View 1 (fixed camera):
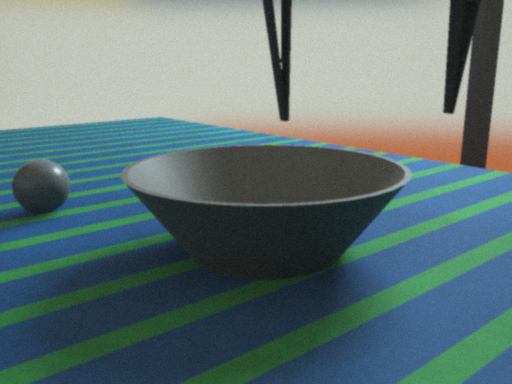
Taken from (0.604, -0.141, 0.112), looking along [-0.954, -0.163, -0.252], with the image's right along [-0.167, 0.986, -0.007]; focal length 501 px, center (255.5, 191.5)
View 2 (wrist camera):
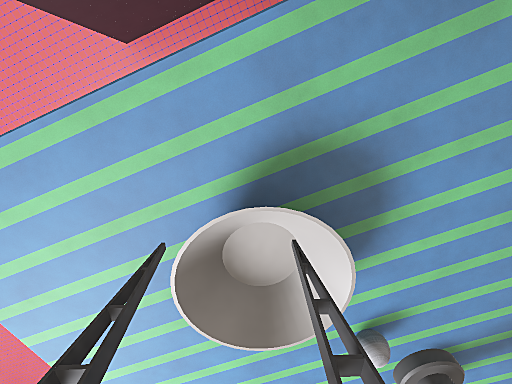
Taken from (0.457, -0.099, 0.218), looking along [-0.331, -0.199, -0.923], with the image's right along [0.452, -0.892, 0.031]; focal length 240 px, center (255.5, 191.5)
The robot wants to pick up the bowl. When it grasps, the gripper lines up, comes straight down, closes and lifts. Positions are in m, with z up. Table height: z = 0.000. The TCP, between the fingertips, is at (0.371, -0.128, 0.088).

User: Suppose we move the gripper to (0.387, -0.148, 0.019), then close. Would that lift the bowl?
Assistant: No
